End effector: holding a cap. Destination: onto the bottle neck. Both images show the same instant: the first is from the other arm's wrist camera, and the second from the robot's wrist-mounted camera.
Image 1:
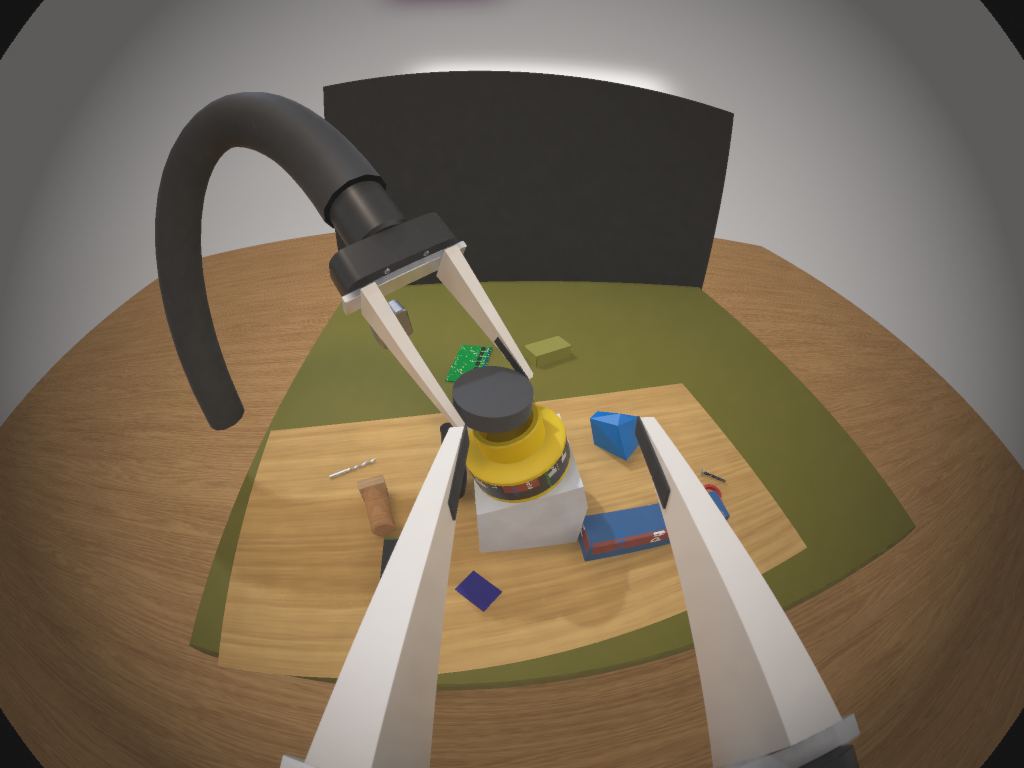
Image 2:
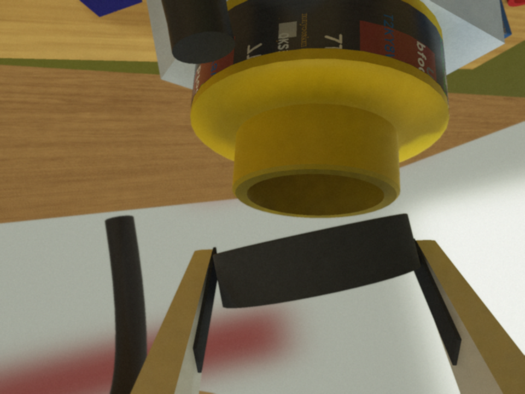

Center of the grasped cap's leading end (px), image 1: x=492, y=405
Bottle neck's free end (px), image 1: x=505, y=420
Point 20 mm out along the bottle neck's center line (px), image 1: x=497, y=400
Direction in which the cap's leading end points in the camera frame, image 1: [-0.05, 0.79, 0.61]
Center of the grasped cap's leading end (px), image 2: x=308, y=234
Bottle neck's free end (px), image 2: x=314, y=197
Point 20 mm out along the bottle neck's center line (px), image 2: x=313, y=260
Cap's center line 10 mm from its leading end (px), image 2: x=315, y=268
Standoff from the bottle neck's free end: 0.0136 m
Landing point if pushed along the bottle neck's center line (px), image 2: x=309, y=191
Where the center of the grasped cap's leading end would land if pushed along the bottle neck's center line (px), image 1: x=498, y=418

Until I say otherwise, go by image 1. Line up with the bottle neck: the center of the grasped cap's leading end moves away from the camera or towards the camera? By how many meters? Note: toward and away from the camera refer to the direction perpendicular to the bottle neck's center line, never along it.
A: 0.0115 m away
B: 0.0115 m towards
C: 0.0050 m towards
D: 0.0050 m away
C

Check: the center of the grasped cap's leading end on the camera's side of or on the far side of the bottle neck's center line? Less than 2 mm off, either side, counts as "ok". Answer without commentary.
Far side

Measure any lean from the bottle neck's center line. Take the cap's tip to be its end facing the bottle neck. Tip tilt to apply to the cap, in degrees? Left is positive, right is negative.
-17.5°

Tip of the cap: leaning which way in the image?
Left

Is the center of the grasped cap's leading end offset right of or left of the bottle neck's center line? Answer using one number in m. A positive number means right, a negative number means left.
-0.0044

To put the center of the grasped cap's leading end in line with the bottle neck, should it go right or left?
Right

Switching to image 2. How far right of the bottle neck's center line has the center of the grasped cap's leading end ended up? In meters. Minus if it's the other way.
-0.0016
